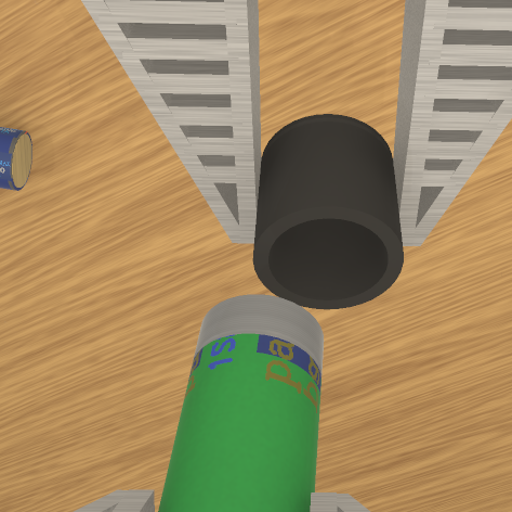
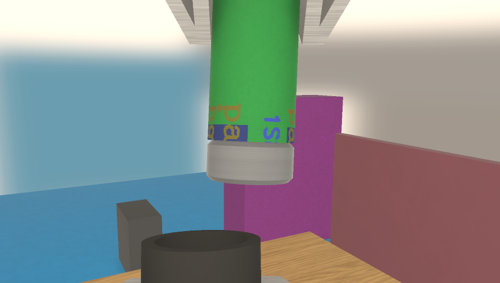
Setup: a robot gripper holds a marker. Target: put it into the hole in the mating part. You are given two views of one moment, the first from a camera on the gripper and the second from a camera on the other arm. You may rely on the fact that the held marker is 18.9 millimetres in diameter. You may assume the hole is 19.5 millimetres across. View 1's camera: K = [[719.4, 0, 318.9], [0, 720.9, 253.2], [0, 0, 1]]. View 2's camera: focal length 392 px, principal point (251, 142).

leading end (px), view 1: (262, 332)
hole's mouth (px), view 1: (328, 261)
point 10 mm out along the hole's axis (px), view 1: (328, 310)
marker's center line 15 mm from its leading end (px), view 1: (251, 414)
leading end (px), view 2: (249, 180)
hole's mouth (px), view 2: (201, 239)
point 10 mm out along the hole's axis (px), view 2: (201, 191)
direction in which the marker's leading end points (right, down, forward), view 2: [-0.04, 1.00, 0.01]
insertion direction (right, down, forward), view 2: [0.01, 1.00, -0.06]
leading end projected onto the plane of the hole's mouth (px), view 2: (250, 235)
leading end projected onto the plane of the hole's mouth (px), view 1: (266, 274)
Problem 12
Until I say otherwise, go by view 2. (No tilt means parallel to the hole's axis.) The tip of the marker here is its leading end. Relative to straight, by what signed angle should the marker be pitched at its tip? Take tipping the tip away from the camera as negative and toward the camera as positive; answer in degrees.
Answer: +5°
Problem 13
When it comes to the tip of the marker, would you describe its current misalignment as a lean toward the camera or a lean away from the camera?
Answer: Away
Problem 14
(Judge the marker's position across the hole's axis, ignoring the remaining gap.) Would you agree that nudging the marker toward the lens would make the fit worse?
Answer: No
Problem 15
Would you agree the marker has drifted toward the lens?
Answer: No
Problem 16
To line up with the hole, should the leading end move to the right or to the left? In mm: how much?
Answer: 10.3 mm left
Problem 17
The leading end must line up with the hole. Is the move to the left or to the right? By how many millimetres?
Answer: 10.3 mm left
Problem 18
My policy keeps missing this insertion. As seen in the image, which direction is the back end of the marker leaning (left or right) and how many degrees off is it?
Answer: Right, 3 degrees
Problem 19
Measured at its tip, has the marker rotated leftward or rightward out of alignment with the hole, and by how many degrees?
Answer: Leftward, 3°
